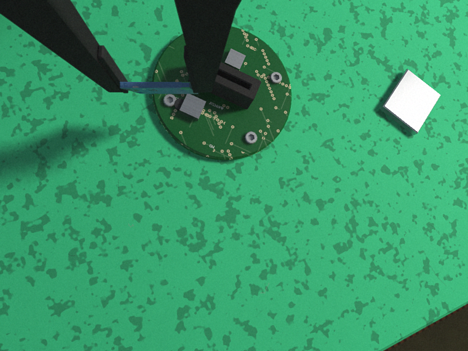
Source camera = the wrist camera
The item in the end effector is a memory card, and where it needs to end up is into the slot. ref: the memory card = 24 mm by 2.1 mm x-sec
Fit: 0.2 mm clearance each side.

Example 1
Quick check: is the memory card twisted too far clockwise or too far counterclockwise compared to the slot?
counterclockwise
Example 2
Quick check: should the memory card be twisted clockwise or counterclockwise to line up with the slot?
clockwise
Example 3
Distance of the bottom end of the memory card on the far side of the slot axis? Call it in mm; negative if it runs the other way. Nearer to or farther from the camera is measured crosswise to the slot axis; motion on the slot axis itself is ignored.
-20.2
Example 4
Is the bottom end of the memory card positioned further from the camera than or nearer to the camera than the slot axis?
nearer
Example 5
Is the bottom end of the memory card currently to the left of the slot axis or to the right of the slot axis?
left
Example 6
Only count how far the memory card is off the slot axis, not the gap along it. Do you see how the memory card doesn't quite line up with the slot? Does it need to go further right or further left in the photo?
It needs to go further right.
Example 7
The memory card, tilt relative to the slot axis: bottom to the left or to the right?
right
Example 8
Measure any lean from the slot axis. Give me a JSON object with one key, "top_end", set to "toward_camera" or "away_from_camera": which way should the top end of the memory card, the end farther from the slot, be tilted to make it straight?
{"top_end": "away_from_camera"}
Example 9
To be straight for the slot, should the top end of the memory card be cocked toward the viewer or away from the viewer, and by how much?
Away from the viewer, 20°
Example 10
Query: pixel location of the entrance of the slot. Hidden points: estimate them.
[226, 75]
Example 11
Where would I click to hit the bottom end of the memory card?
[169, 91]
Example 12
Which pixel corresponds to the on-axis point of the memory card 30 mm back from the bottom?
[155, 85]
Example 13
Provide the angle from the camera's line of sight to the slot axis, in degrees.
26°
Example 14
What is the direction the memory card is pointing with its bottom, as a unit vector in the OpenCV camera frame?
[0.00, -0.14, 0.99]
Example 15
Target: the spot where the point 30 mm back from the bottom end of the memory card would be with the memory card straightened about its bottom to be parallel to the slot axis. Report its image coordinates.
[172, 59]
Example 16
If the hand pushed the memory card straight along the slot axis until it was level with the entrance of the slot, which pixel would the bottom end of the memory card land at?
[168, 101]
